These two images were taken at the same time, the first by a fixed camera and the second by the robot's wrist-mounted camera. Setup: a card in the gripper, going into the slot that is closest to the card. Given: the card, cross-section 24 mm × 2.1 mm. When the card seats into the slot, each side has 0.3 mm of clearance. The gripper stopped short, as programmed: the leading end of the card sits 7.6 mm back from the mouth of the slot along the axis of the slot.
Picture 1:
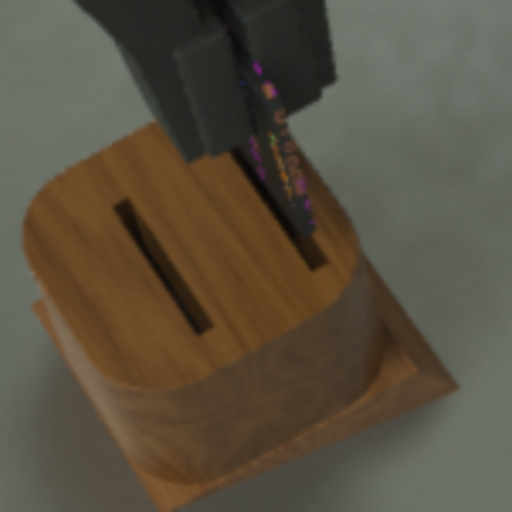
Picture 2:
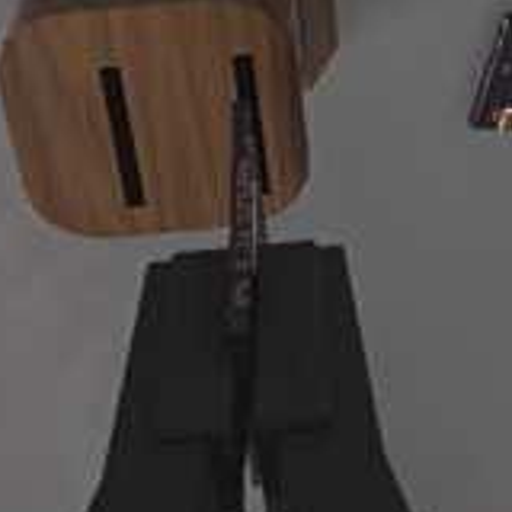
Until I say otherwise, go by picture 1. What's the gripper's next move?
It's lined up and straight, so guide it straight in.
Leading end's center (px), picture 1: [266, 172]
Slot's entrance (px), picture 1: [275, 202]
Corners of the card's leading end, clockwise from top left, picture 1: [216, 114], [229, 107], [317, 232], [303, 239]
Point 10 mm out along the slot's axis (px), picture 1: [263, 161]
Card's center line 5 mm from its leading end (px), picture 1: [260, 151]
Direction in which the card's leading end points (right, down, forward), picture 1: [0.24, 0.53, 0.81]
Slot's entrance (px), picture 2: [252, 127]
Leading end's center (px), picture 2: [251, 171]
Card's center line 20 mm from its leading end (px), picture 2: [251, 310]
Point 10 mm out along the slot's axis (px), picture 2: [252, 185]
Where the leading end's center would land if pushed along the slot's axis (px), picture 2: [251, 127]
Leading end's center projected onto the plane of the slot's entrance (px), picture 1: [275, 203]

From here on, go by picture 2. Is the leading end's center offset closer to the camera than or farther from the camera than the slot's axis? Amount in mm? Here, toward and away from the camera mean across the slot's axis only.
0.1 mm farther

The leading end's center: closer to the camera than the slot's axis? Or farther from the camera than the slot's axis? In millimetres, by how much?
0.1 mm farther
